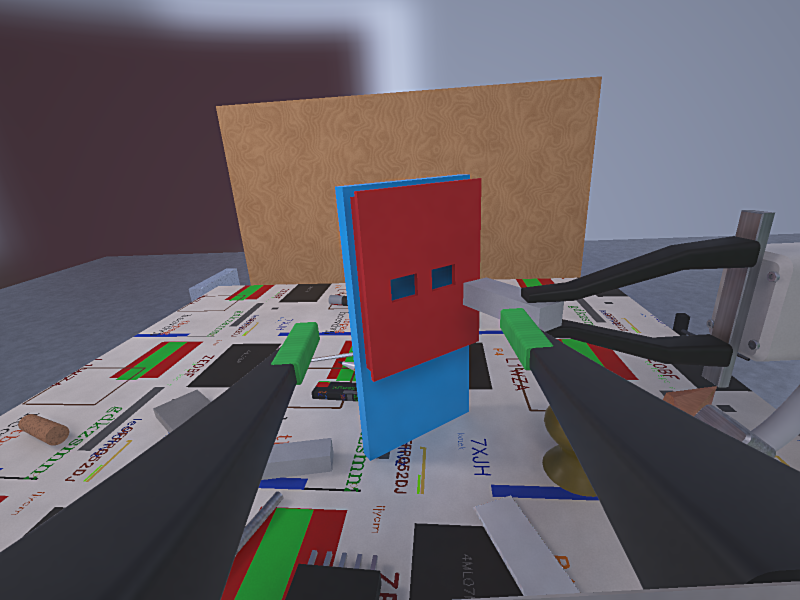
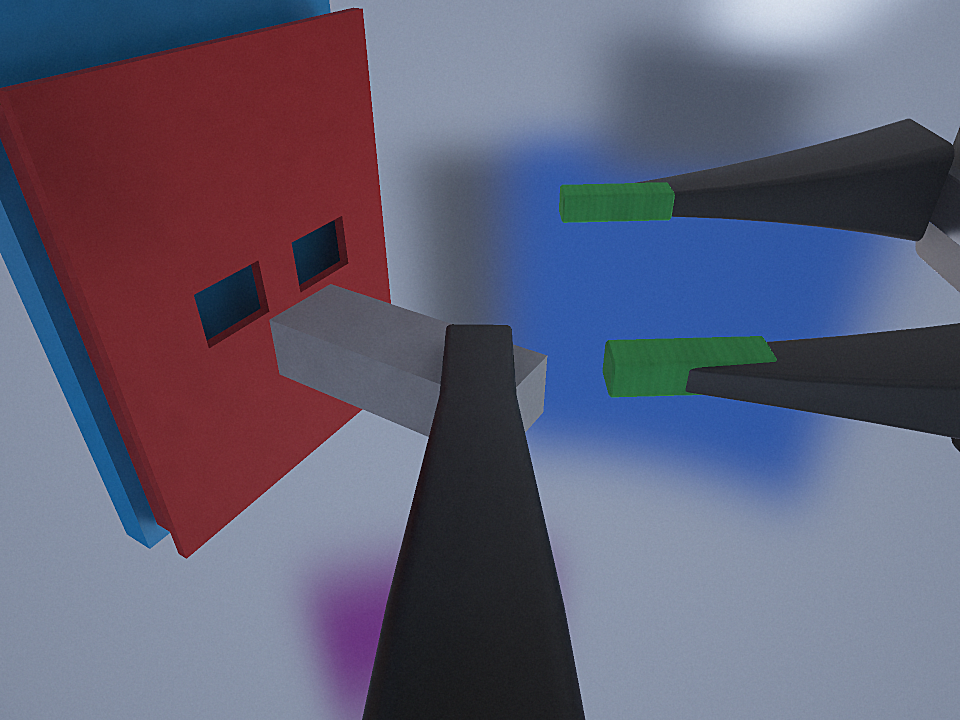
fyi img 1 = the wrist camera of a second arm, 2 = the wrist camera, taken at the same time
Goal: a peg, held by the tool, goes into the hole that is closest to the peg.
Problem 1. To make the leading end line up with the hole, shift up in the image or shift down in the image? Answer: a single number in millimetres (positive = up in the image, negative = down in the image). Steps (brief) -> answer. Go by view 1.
Leading end at (474, 290), hole at (443, 277)
Gap along the axis ≈ 25.2 mm
Pushed straight in, it lands at (446, 281)
Its miss has a component of 2.5 px down in the image
Scale that way ≈ 1.6 px/mm
Offset = 2.5 / 1.6 = 1.6 mm
Answer: 1.6
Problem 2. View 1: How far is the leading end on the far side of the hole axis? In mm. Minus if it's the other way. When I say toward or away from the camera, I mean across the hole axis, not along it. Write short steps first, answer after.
View 1: leading end at (474, 290), hole at (443, 277)
View 2: leading end at (305, 328), hole at (234, 303)
Let g be the gap along the axis, d the offset away from view 1's camera, and s the offset downward in view 1
s ≈ 1.6 mm
In view 1 it looks 19.5 mm out along the axis: 0.67 g + 0.74 d = 19.5
In view 2 it looks 14.9 mm out along the axis: 0.7 g - 0.68 d - 0.2 s = 14.9
Solving: g = 25.2 mm, d = 3.5 mm
Answer: 3.5
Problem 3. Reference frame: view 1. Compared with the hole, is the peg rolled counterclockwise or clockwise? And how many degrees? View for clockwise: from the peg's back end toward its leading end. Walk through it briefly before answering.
Across its leading end, its midline runs from (474, 301) to (475, 280)
Matched to the hole, that would run from (474, 301) to (474, 280)
So it's rolled about 2° clockwise
Answer: 2 degrees clockwise
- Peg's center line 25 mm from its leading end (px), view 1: (507, 302)
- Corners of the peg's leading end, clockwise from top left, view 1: (463, 282), (486, 277), (485, 298), (463, 304)
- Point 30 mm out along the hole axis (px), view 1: (477, 288)
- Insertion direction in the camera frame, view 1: [-0.55, -0.26, 0.80]
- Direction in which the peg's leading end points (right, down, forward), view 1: [-0.55, -0.26, 0.80]
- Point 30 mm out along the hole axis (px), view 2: (333, 341)
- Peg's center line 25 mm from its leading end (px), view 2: (401, 364)
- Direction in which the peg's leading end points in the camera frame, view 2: [-0.85, -0.30, 0.43]
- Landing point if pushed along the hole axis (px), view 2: (222, 297)
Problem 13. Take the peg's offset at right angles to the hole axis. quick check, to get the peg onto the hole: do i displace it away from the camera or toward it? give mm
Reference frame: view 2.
away from the camera, 3.9 mm
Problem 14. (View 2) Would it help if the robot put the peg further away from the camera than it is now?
Yes
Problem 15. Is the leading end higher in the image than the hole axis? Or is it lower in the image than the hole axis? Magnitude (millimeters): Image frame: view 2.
0.5 mm higher
